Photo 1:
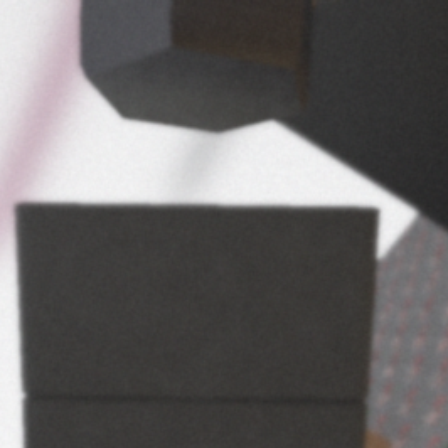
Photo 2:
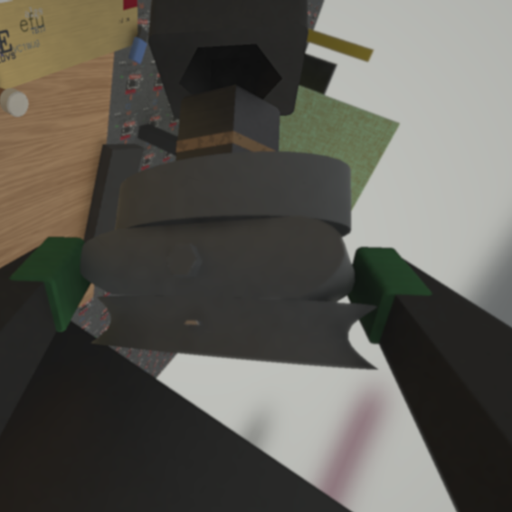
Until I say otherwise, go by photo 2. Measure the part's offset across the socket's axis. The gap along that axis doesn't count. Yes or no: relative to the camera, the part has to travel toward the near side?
No
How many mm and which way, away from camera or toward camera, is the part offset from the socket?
3.3 mm toward the camera.
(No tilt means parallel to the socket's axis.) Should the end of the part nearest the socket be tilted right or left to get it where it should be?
left
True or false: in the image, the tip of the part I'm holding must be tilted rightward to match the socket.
False
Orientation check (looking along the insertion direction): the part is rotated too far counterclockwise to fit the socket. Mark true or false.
True
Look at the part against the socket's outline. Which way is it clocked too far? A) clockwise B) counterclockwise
B
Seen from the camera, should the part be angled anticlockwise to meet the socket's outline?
No
